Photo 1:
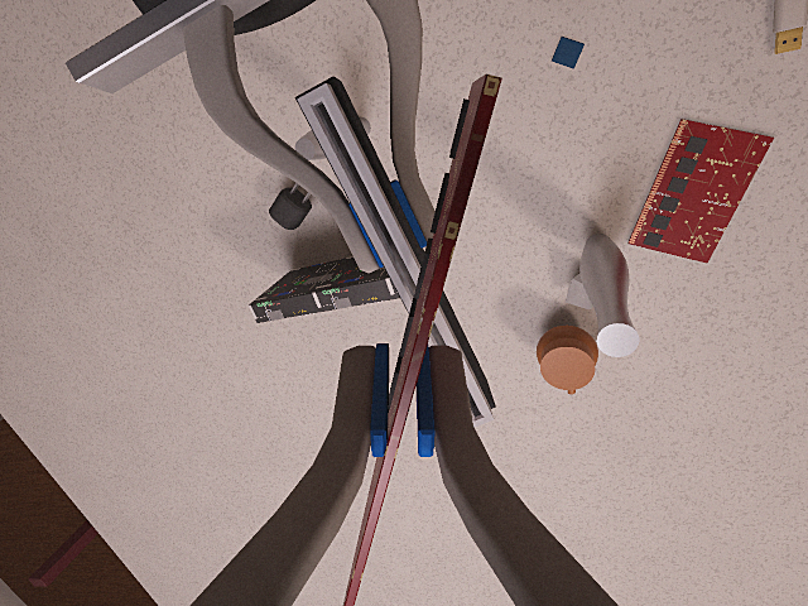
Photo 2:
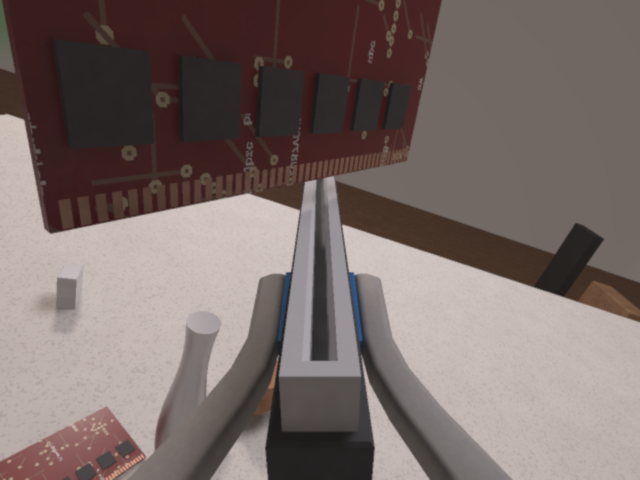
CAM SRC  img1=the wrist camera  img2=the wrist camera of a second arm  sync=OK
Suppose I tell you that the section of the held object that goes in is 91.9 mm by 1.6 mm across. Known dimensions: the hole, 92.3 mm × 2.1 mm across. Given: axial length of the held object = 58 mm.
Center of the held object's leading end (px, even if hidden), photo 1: (423, 284)
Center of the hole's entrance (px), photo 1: (407, 279)
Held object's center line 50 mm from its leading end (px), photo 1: (400, 407)
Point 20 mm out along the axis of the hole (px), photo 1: (409, 308)
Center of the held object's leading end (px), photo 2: (303, 181)
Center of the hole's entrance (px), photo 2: (320, 204)
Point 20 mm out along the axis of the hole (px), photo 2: (320, 103)
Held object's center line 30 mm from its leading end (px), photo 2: (321, 15)
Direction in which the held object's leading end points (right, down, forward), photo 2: [-0.12, 0.91, 0.40]
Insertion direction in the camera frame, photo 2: [0.00, 0.91, 0.40]
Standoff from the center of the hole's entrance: 4.6 mm
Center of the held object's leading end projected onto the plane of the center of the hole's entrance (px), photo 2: (303, 202)
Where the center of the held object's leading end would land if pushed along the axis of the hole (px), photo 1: (422, 278)
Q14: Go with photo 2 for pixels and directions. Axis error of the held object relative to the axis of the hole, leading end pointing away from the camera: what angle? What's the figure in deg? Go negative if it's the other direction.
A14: 0
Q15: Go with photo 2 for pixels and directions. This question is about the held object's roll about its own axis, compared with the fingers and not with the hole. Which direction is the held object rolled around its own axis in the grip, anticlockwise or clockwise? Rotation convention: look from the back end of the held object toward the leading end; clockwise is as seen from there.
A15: Clockwise
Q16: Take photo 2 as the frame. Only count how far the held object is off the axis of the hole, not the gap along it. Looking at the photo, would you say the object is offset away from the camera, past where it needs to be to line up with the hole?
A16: Yes
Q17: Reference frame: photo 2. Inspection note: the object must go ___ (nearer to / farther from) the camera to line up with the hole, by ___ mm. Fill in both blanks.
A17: Nearer to, 1.6 mm
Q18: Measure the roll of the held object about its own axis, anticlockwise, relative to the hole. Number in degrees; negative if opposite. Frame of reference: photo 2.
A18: -39
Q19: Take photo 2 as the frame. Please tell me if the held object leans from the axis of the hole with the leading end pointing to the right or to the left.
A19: Left
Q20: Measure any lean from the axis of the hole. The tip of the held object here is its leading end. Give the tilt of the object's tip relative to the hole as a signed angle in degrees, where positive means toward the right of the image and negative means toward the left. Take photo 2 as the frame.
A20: -7°
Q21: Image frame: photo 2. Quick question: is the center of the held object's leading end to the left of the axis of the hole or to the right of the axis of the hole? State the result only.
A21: Left
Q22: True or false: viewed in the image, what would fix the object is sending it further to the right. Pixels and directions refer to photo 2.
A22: True
